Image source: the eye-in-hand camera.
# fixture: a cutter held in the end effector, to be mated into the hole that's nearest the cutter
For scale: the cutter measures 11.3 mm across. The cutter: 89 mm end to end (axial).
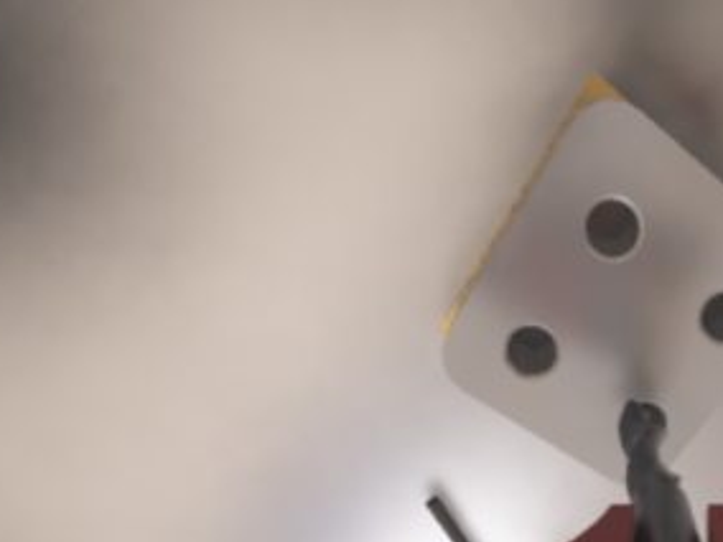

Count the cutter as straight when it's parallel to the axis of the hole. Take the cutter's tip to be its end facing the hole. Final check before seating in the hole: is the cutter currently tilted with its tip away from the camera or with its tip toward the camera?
It is tilted with its tip 4° away from the camera.
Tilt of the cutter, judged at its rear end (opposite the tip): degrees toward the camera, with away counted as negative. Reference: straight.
4°
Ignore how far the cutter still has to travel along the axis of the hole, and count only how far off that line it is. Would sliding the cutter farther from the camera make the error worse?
No
